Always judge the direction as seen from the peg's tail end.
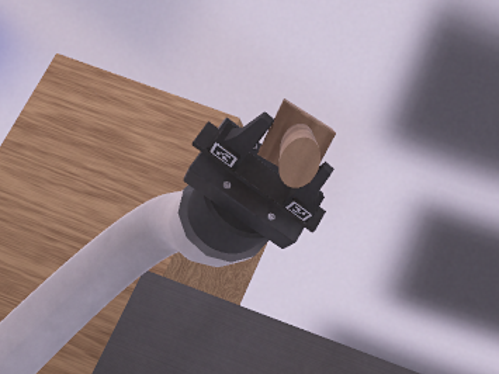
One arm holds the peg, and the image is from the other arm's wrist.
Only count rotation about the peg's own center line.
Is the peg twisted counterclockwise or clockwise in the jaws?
Clockwise

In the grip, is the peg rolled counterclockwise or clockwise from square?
Clockwise
